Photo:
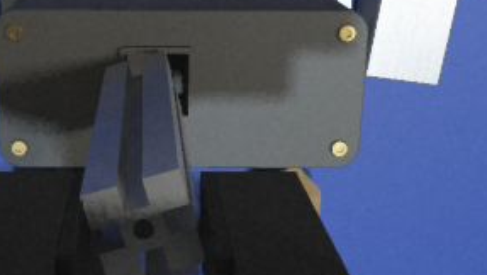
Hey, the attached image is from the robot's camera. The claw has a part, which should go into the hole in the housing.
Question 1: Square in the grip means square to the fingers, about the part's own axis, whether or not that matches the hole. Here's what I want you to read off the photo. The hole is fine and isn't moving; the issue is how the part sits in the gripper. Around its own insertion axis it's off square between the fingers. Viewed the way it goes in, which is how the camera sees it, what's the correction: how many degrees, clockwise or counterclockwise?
16 degrees clockwise
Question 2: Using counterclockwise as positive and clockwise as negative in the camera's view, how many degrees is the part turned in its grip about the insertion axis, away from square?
+16°
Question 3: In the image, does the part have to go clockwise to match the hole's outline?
Yes.
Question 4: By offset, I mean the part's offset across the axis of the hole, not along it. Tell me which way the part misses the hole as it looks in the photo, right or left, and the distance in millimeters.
Left, 3 millimeters
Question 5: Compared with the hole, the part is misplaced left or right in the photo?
Left
